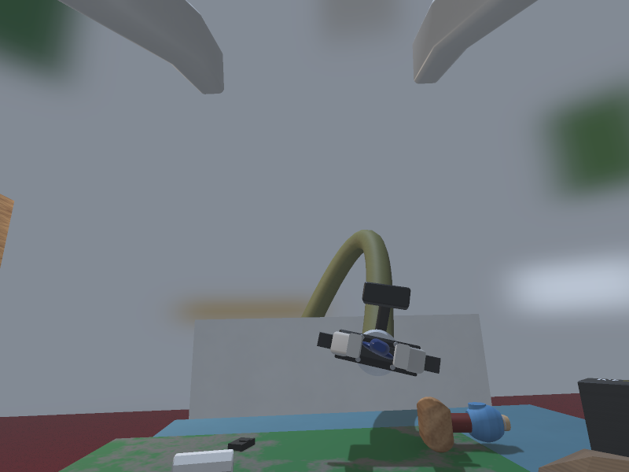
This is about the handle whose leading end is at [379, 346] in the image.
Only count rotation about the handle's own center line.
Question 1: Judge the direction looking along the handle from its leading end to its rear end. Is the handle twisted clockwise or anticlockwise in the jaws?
Clockwise
